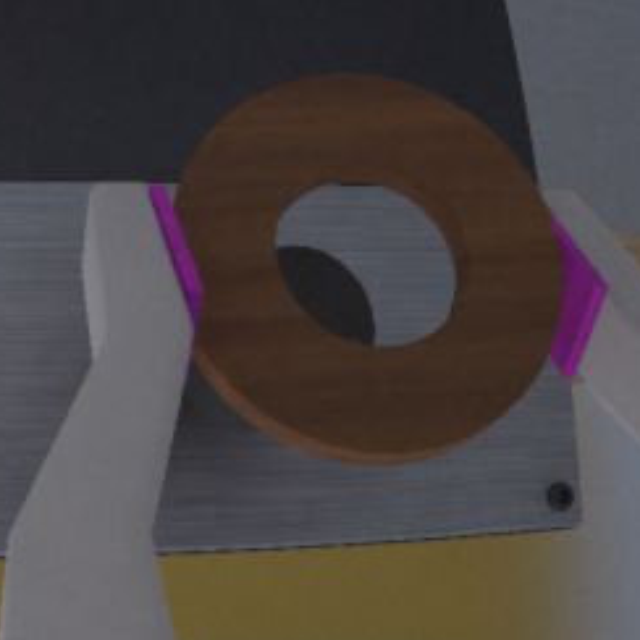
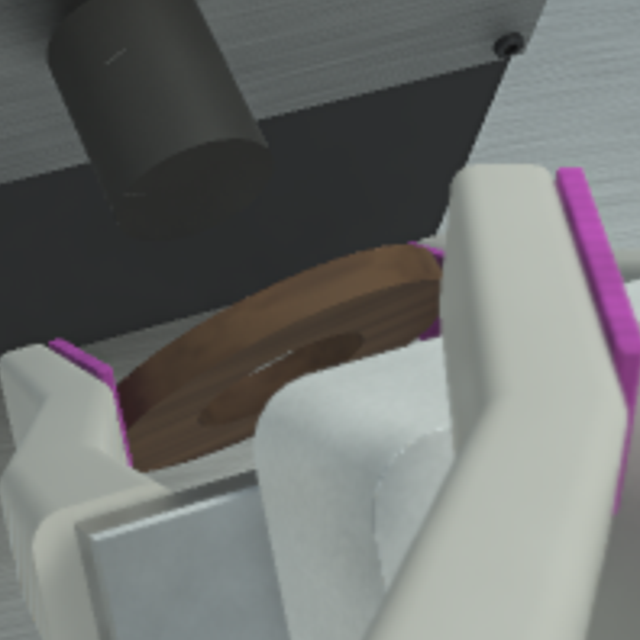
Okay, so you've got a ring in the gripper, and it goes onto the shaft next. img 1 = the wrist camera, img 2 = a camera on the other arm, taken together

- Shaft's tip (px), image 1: (300, 323)
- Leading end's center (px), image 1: (363, 269)
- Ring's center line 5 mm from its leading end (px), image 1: (372, 253)
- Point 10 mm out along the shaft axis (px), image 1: (323, 308)
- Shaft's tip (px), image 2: (195, 191)
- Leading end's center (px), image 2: (262, 344)
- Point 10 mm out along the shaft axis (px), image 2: (221, 247)
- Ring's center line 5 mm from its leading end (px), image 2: (278, 375)
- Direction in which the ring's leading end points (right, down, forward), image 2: [-0.44, -0.85, 0.28]
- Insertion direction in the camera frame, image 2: [-0.35, -0.82, 0.45]
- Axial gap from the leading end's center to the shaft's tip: 25.9 mm
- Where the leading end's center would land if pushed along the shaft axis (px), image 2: (194, 197)
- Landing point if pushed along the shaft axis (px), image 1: (300, 314)
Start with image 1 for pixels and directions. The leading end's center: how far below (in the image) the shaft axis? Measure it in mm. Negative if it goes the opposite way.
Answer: -1.5
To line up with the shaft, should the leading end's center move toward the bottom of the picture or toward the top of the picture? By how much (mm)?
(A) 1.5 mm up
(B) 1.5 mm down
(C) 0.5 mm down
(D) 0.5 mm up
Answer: B
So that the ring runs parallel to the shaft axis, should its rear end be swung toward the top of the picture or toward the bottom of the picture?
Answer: Down
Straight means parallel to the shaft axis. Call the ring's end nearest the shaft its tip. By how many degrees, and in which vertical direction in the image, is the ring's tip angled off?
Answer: 9° down
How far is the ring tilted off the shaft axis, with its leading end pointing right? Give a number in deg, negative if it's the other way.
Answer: 7
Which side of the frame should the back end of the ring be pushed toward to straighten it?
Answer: Right
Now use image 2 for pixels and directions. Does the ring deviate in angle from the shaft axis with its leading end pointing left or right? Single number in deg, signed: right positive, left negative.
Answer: -3
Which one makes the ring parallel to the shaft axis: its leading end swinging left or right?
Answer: Right
